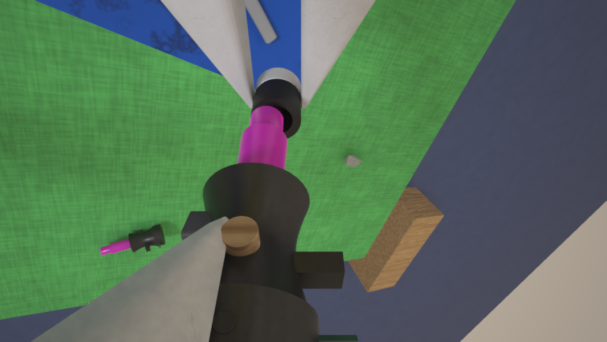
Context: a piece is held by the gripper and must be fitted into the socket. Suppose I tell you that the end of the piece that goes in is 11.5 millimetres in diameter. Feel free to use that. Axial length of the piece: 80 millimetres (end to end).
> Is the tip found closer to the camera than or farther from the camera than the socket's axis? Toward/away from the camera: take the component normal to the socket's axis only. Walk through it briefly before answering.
Tip at [267, 119], socket at [275, 120]
Gap along the axis ≈ 5.1 mm
Pushed straight in, it lands at [268, 111]
Its miss has a component of 8.2 px closer to the camera
Scale that way ≈ 2.29 px/mm
Offset = 8.2 / 2.29 = 3.6 mm
Final answer: Closer
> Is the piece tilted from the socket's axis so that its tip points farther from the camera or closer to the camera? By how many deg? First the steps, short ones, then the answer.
If it were straight, the piece would be seen about 35° from end-on
It's seen about 35° from end-on
Its back end leans 35 - 35 = 0°
Final answer: 0°
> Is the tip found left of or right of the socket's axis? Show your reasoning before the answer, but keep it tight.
Tip at [267, 119], socket at [275, 120]
Gap along the axis ≈ 5.1 mm
Pushed straight in, it lands at [268, 111]
Its miss has a component of 8.6 px left
Scale that way ≈ 2.74 px/mm
Offset = 8.6 / 2.74 = 3.1 mm
Final answer: Left
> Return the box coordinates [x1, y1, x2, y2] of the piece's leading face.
[251, 105, 282, 131]
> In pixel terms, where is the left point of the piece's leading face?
[251, 117]
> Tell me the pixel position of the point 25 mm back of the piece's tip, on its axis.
[261, 167]
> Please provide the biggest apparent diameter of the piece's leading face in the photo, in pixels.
31
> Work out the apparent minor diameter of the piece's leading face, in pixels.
26
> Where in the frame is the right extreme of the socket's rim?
[292, 122]
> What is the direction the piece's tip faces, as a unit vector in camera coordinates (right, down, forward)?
[0.00, -0.70, 0.71]
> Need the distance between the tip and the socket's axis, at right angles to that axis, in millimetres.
4.7
